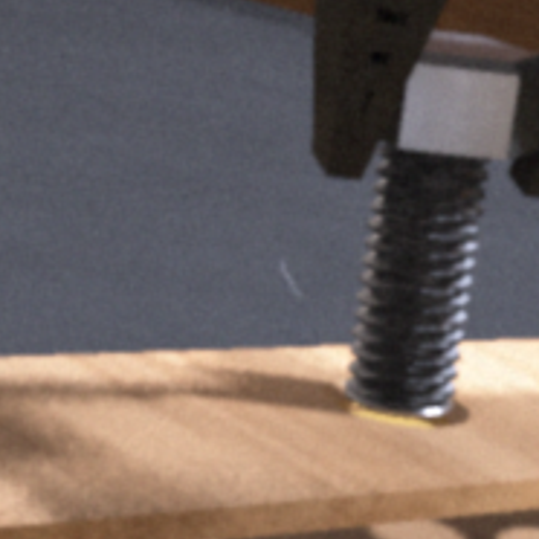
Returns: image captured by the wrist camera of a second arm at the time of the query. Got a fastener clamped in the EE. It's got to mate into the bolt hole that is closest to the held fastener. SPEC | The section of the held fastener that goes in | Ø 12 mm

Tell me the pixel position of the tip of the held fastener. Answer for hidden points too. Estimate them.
(398, 402)
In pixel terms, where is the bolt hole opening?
(396, 402)
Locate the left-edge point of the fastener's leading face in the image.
(344, 394)
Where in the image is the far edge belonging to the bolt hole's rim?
(398, 387)
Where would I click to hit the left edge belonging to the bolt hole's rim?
(338, 392)
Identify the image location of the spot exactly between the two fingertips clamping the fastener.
(436, 177)
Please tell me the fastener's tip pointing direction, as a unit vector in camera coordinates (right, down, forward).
[-0.14, 0.95, 0.28]
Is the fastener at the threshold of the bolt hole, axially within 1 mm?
Yes
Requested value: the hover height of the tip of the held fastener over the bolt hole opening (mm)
0.3 mm
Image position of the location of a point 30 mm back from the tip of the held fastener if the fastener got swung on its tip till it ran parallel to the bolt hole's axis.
(448, 122)
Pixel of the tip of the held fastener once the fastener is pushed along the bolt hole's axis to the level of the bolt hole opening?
(397, 405)
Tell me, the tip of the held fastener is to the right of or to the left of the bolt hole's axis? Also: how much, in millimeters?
Right, 0.2 mm
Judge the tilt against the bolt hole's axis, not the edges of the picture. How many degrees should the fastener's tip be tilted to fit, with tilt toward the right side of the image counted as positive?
-2°
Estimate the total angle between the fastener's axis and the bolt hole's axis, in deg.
2 degrees
